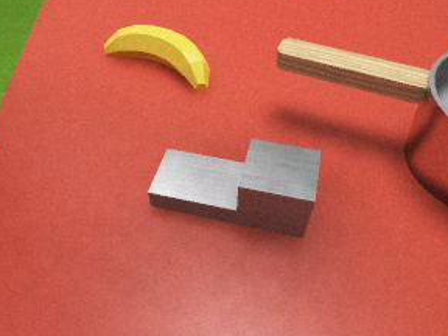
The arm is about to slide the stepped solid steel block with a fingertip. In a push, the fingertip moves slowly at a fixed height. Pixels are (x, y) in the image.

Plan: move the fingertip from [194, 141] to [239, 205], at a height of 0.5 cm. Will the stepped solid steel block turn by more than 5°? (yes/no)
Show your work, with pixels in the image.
In the image, it goes mostly down.
The center of mass is at [249, 187]. Projected to the push's height, it's at [248, 197].
The push's line passes left of the center of mass.
Pushing down, left of the center of mass, turns it counterclockwise.
Answer: yes
